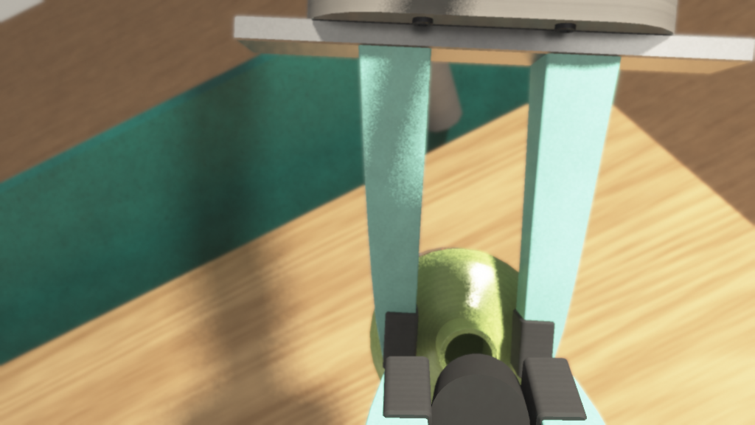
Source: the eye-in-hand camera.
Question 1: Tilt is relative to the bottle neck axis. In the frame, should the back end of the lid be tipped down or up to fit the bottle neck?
up

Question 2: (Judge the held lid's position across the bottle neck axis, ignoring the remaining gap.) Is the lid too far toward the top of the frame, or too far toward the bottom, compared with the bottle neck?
Too far toward the bottom

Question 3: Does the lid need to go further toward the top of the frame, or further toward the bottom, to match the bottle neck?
Further toward the top

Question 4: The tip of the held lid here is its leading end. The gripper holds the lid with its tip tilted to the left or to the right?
The tip is tilted to the right.

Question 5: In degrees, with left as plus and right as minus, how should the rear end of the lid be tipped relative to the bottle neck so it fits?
-6°

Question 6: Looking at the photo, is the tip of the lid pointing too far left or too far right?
It's pointing too far right.
